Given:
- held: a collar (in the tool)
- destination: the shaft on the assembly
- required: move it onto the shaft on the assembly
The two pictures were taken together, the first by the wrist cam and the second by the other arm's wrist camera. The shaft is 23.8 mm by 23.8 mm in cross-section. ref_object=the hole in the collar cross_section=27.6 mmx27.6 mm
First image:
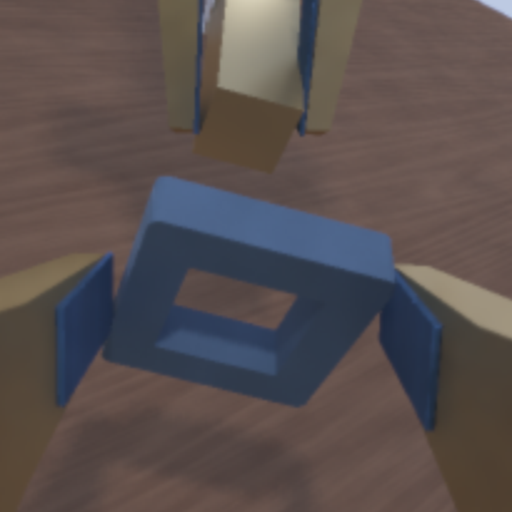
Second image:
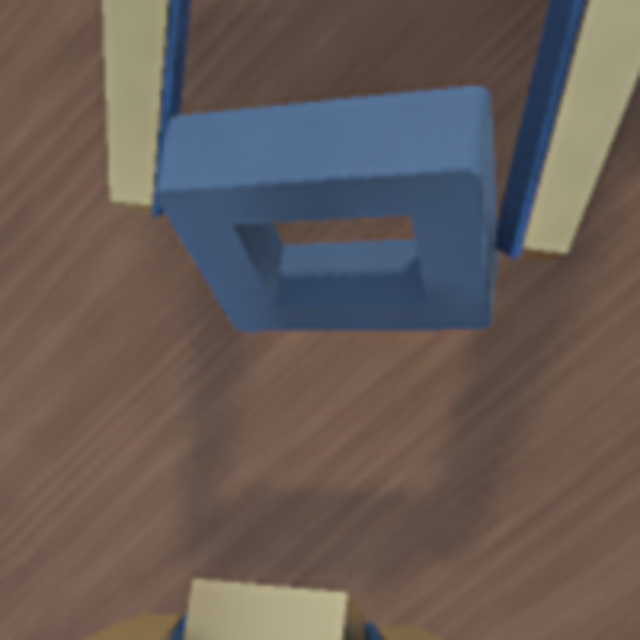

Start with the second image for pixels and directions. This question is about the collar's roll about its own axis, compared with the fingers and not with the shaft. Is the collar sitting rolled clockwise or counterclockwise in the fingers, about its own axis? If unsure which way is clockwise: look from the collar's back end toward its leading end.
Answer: Clockwise
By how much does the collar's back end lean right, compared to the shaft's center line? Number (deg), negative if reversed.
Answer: 0
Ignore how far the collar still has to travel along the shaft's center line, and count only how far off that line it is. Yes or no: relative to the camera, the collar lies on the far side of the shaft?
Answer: No
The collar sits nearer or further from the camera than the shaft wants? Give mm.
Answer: Nearer, 3.7 mm.
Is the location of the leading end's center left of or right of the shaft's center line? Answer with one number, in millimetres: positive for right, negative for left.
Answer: 0.4
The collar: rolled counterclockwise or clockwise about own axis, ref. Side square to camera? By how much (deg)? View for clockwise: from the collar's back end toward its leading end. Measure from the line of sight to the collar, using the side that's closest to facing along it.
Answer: 14° clockwise
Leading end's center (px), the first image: x=237, y=279
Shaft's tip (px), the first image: x=246, y=132
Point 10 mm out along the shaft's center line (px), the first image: x=245, y=156
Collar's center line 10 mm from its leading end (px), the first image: x=235, y=315
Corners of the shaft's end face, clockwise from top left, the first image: x=217, y=86, x=304, y=110, x=272, y=174, x=192, y=153
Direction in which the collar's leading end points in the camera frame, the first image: [0.13, -0.71, 0.69]
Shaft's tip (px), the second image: x=286, y=600
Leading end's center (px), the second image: x=334, y=266
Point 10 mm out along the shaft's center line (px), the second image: x=294, y=540
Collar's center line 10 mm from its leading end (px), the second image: x=342, y=211
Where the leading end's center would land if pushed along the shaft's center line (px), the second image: x=289, y=597
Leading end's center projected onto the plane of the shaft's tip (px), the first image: x=245, y=121
